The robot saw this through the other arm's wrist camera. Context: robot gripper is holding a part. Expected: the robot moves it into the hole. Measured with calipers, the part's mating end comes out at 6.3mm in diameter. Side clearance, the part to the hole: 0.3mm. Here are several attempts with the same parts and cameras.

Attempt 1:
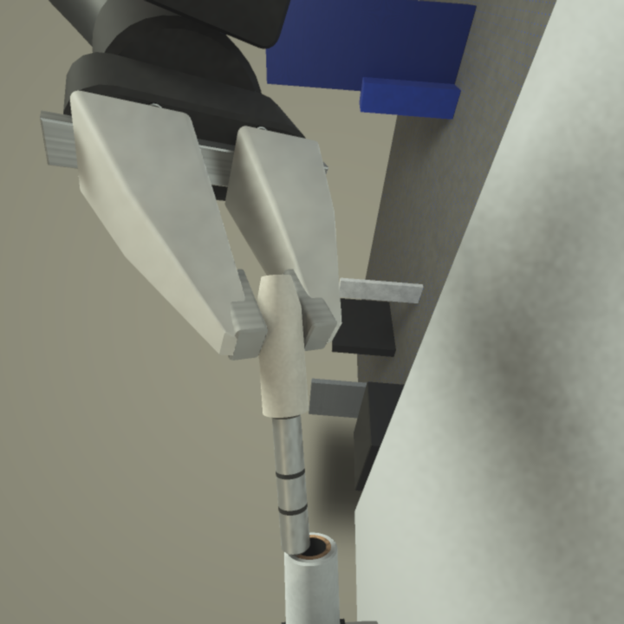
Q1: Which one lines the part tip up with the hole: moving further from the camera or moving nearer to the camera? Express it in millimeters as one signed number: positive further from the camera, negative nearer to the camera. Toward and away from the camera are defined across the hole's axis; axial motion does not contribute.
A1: +1.7

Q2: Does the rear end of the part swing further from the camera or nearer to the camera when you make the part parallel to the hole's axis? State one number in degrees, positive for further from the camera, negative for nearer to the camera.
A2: +3

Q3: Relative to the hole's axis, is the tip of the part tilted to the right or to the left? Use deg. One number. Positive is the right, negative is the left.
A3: +3
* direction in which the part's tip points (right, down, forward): [0.07, 1.00, -0.02]

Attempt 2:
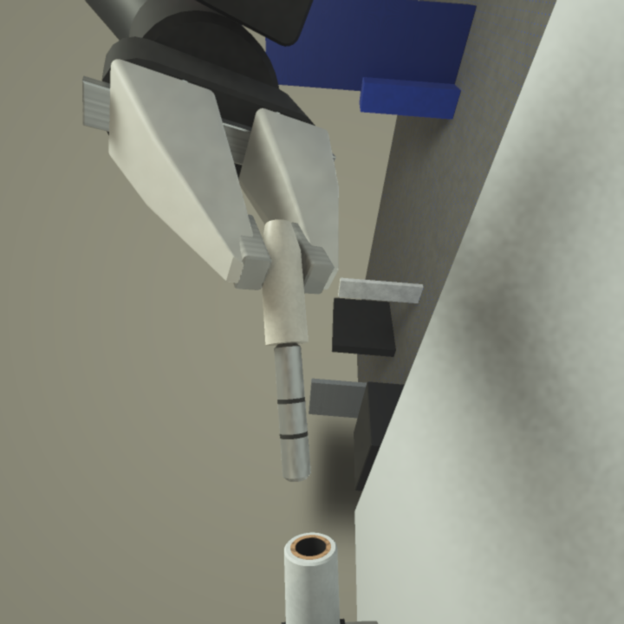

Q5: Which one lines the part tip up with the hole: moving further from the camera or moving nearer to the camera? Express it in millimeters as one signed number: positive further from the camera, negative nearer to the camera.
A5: +1.2

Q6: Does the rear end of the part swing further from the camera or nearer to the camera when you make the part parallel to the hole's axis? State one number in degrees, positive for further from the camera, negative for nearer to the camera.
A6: -6

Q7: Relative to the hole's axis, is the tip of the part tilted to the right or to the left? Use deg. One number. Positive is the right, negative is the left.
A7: +3
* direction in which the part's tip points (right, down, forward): [0.09, 0.98, -0.16]

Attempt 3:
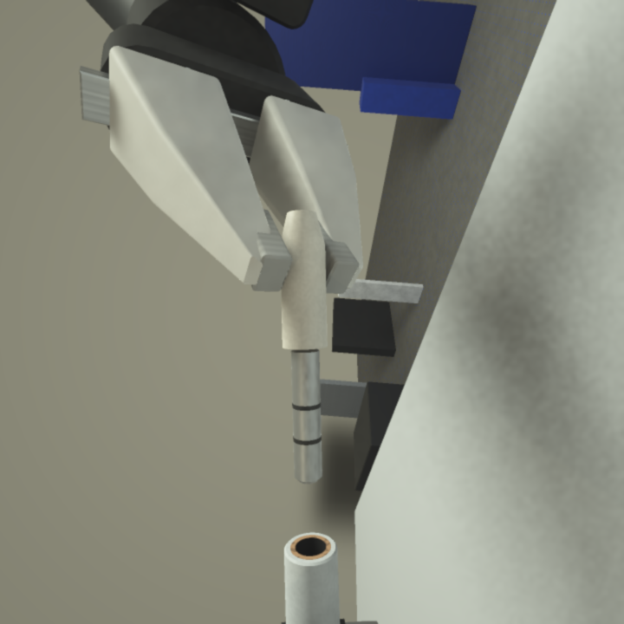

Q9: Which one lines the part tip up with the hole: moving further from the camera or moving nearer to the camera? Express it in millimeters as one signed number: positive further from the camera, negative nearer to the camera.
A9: -0.1

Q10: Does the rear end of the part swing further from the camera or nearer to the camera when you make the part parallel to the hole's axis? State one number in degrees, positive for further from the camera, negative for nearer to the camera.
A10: +5

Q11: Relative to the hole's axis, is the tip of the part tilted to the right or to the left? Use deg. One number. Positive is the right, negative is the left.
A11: 0
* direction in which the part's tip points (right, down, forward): [0.02, 1.00, 0.02]

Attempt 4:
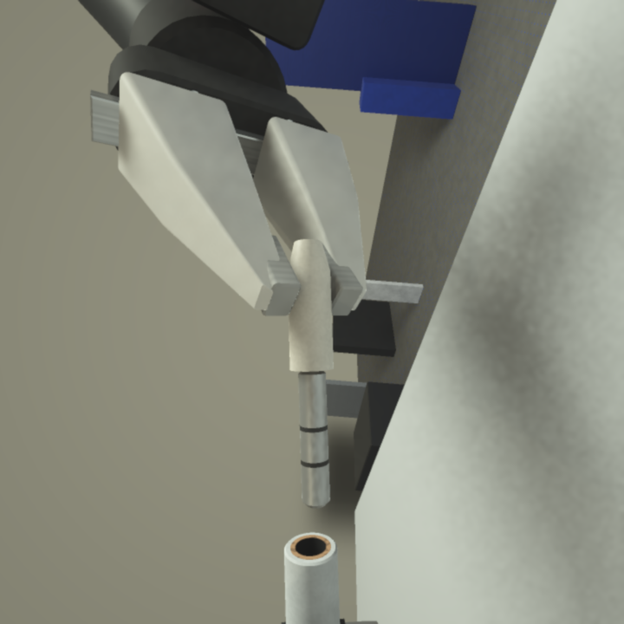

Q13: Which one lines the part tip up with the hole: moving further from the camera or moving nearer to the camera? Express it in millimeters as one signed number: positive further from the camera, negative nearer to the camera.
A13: -0.2

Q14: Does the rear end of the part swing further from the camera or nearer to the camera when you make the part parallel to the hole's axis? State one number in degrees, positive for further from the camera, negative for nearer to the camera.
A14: 0

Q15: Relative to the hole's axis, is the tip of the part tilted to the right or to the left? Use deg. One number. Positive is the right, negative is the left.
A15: 0
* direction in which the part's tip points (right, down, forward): [0.03, 1.00, -0.07]

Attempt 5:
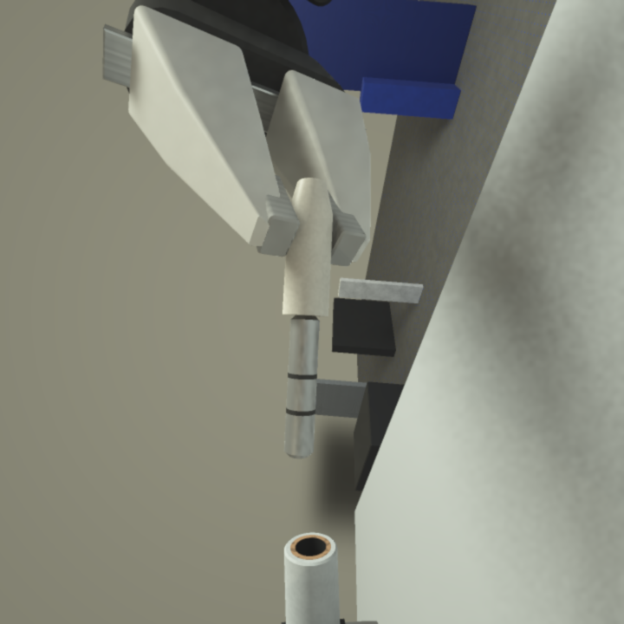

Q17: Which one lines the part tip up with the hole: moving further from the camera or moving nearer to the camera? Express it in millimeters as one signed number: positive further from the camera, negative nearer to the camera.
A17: +4.1

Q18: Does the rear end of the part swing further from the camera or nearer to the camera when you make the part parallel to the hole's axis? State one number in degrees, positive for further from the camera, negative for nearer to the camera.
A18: +1

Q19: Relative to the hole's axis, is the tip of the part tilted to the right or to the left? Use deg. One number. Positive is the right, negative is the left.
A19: -5
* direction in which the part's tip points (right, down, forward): [-0.05, 1.00, -0.06]

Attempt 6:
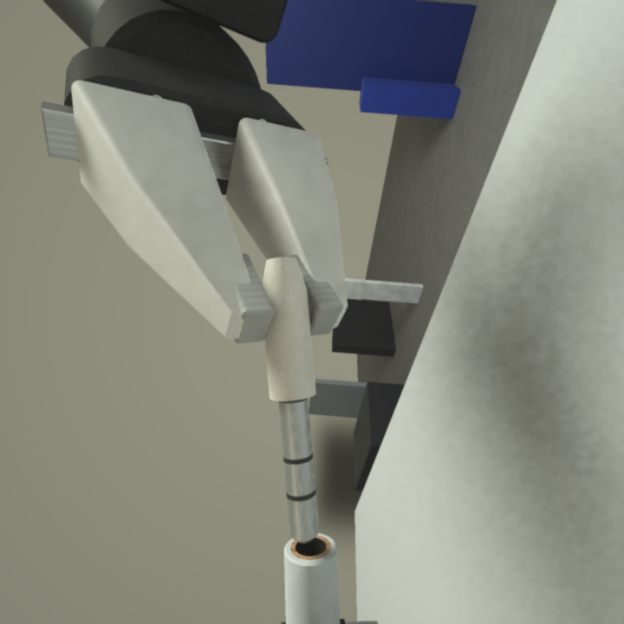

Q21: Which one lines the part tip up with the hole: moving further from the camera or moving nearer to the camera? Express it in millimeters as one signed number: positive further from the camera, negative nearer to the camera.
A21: +3.4

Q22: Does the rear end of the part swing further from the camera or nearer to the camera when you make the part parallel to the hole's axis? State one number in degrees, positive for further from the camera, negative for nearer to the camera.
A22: +2

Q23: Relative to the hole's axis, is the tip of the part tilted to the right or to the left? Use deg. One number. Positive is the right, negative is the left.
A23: +3
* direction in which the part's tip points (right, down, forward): [0.09, 1.00, -0.03]

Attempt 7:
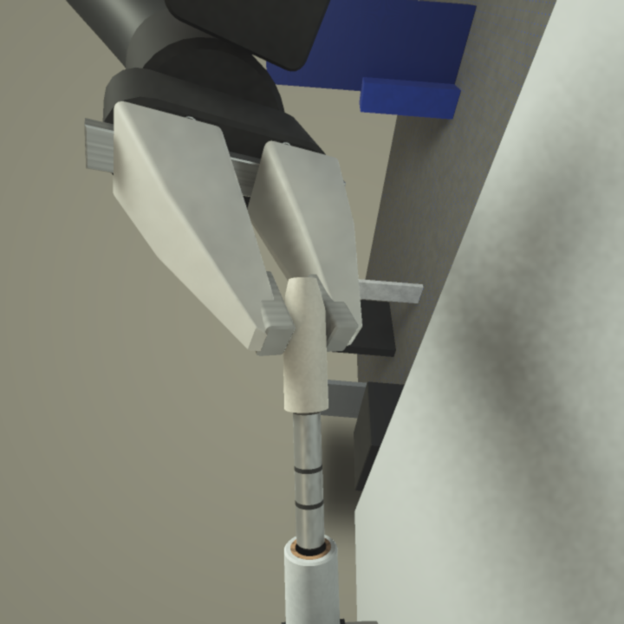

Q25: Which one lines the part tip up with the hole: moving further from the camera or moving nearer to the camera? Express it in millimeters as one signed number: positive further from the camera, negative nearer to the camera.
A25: 0.0

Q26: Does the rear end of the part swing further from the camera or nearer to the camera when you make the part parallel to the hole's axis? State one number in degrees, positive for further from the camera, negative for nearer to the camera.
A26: 0

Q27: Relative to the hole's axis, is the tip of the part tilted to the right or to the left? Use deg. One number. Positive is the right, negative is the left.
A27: 0
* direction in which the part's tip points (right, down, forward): [0.03, 1.00, -0.07]

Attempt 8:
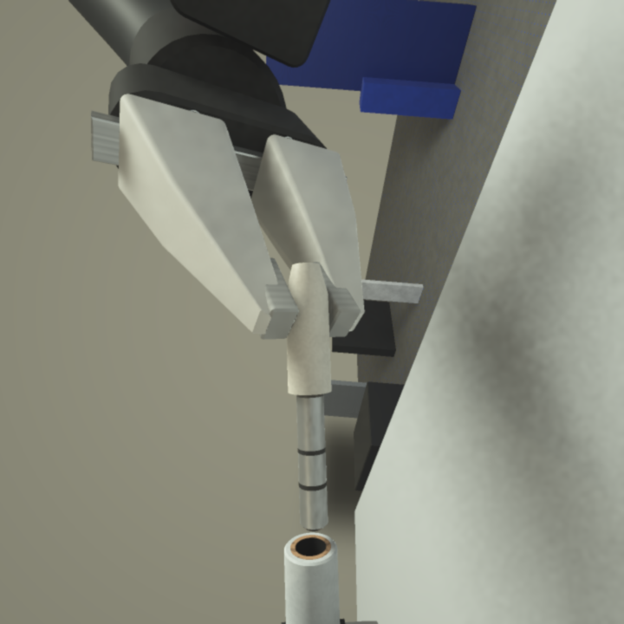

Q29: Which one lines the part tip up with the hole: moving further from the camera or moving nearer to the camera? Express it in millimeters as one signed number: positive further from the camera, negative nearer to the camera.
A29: -0.8

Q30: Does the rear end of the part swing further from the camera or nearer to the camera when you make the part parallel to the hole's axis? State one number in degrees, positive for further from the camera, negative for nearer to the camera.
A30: 0

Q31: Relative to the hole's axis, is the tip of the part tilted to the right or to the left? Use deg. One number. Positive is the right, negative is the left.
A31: 0
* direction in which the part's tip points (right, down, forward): [0.03, 1.00, -0.07]
